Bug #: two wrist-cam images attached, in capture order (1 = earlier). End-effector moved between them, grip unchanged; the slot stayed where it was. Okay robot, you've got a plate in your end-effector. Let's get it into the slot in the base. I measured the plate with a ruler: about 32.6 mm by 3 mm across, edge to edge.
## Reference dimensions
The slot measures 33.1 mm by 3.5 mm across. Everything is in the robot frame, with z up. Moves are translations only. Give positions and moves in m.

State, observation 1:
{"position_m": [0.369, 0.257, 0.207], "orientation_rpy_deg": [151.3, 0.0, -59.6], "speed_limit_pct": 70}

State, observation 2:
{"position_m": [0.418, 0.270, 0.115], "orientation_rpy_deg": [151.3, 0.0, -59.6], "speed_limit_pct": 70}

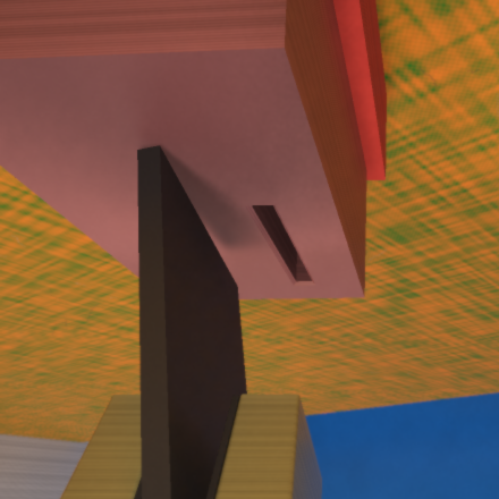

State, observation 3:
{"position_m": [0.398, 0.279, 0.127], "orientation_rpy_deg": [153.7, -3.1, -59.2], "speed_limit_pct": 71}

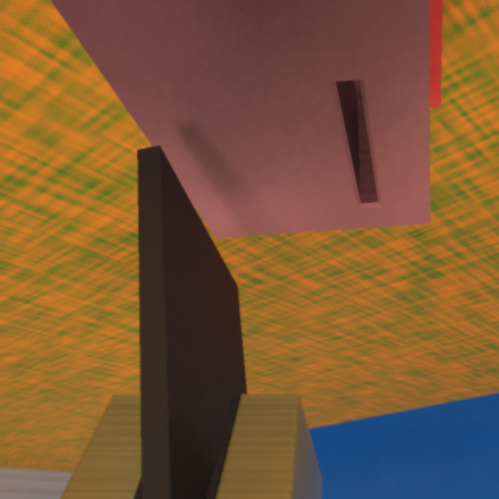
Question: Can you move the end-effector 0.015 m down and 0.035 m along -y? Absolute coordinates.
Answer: [0.398, 0.244, 0.112]

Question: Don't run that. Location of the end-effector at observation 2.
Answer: [0.418, 0.270, 0.115]
